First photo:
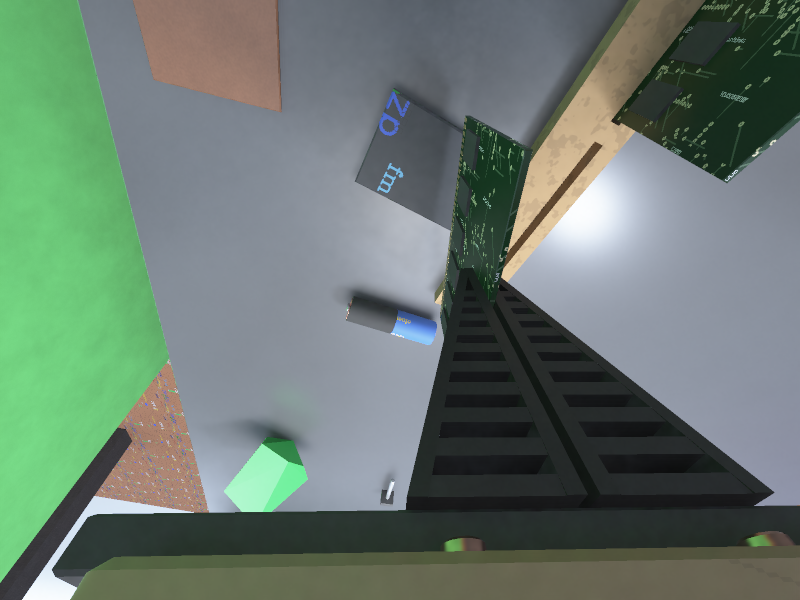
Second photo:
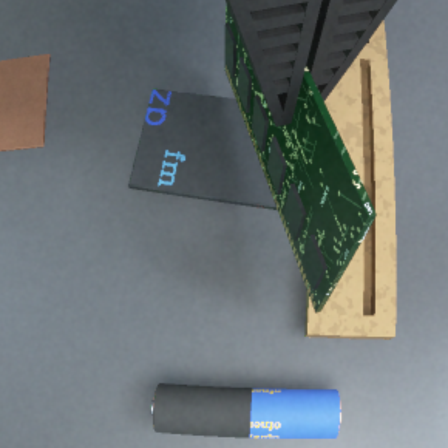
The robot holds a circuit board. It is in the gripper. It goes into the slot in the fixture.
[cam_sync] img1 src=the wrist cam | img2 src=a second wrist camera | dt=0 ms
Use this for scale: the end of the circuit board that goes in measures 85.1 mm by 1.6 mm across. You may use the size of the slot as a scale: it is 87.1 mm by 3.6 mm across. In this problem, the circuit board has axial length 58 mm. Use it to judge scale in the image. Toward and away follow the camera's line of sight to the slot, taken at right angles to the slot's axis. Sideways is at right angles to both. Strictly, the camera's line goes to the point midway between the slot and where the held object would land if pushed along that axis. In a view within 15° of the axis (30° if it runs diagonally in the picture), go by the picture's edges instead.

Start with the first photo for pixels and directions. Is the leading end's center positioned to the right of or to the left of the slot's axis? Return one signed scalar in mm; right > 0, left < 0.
-26.6
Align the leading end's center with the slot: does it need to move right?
yes
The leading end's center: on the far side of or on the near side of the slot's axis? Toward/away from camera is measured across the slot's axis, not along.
near side
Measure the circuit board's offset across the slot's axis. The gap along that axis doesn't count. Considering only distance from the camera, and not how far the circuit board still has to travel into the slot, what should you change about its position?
Move it farther from the camera
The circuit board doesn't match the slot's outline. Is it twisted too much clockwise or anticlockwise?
anticlockwise
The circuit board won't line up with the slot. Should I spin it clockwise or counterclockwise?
Spin it 21° clockwise.
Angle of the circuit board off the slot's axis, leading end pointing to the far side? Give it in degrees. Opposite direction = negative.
4
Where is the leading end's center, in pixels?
(451,234)
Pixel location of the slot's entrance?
(521,241)
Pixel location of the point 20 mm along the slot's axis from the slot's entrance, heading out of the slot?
(532,268)
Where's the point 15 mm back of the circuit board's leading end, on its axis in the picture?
(458,251)
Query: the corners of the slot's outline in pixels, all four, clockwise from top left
(594,141), (602,146), (472,306), (466,304)
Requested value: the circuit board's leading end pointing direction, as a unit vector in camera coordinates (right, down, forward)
[-0.02, -0.58, 0.81]
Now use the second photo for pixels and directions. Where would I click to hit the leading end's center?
(268,177)
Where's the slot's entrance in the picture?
(369,175)
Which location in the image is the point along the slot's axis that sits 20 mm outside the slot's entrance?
(382,148)
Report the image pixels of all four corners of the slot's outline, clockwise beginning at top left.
(359,59), (370,59), (374,315), (362,314)
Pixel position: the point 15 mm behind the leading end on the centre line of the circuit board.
(272,149)
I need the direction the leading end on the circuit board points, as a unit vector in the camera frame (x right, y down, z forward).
[0.00, 0.56, 0.83]
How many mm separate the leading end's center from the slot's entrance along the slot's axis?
8.0 mm
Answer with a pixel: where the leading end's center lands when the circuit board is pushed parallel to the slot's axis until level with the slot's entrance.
(267,187)
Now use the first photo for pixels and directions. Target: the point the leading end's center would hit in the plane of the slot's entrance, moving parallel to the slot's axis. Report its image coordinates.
(450,224)
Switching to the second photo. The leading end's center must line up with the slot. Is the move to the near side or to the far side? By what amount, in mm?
far side, 13.8 mm
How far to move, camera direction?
13.8 mm away from the camera.
